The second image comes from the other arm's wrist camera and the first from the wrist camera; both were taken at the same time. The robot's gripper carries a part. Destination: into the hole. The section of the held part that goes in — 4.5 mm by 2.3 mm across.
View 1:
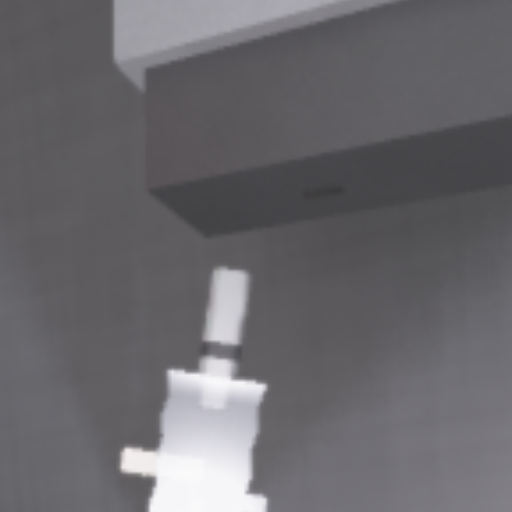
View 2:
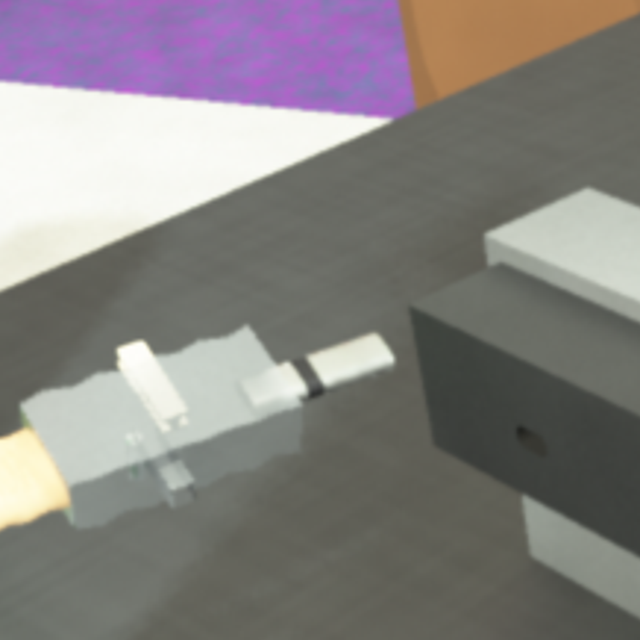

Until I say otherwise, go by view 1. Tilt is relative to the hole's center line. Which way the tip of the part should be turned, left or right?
It should be turned to the left.
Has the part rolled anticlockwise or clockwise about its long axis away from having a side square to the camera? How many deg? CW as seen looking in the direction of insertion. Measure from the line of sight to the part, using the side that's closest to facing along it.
Can't tell exactly from this view: somewhere between 27.0° clockwise and 15.0° anticlockwise. A closer look or another angle would help.
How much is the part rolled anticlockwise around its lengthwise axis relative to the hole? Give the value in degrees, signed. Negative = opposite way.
-23.9
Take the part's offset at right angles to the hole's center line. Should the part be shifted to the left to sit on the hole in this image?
No
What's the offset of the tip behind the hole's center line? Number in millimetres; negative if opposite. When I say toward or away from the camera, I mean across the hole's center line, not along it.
-11.8
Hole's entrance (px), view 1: [322, 192]
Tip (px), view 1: [232, 272]
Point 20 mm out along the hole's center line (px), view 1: [319, 362]
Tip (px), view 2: [384, 351]
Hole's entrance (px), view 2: [531, 442]
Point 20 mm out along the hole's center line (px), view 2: [384, 523]
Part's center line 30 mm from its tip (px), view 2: [94, 451]
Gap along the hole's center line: 12.4 mm
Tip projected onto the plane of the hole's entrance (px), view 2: [477, 306]
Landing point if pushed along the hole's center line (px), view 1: [232, 155]
